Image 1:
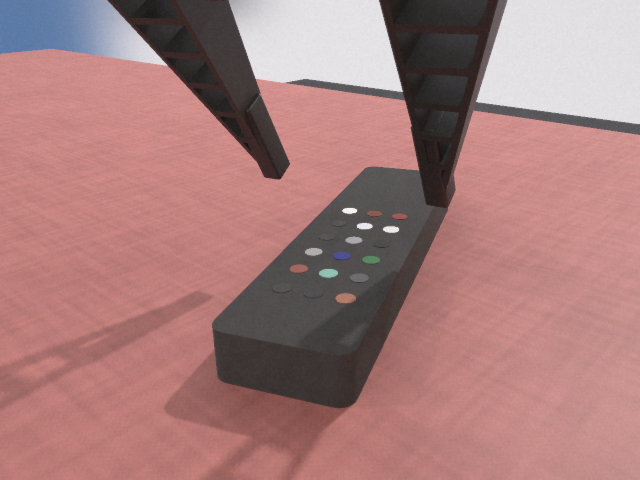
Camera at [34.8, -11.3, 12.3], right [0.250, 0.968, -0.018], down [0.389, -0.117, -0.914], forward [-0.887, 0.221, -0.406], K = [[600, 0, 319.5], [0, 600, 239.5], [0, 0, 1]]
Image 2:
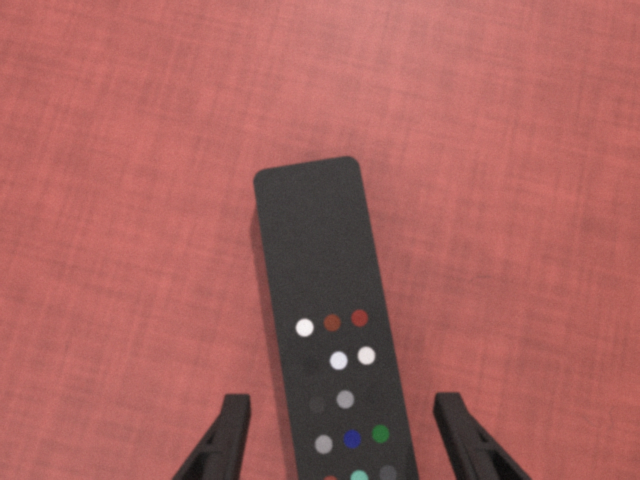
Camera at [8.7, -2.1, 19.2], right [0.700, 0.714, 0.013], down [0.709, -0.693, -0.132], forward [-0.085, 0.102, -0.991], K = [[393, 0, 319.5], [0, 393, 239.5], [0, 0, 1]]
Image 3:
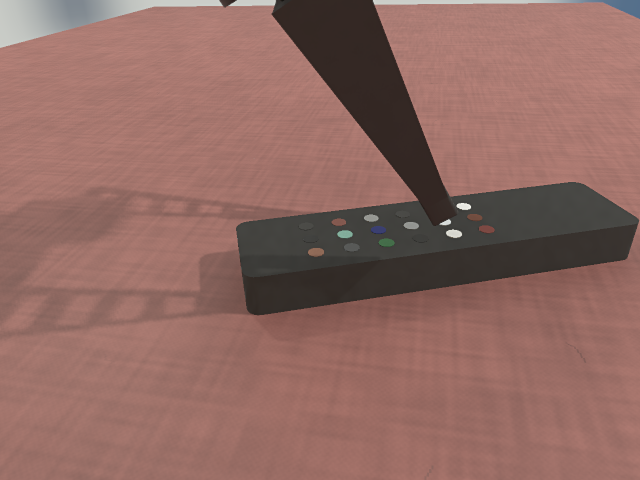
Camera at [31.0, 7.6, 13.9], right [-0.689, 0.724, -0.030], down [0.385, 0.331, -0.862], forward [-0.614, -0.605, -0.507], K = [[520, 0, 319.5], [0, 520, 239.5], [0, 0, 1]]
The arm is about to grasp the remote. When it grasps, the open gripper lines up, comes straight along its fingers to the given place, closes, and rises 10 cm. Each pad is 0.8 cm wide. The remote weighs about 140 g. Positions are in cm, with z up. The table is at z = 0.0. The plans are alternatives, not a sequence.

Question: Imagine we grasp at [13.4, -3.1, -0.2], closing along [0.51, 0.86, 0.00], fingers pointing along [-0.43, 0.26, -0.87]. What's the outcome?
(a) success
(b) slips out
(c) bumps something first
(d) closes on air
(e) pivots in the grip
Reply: c

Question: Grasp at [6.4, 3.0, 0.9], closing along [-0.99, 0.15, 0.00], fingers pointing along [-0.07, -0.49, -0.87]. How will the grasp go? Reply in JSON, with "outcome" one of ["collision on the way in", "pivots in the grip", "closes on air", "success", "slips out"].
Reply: {"outcome": "slips out"}

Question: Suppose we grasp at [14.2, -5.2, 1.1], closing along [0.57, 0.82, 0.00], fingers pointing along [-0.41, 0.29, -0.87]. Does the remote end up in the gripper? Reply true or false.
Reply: true

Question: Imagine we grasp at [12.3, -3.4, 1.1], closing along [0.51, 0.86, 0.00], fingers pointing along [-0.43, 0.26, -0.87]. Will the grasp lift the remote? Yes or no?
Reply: Yes
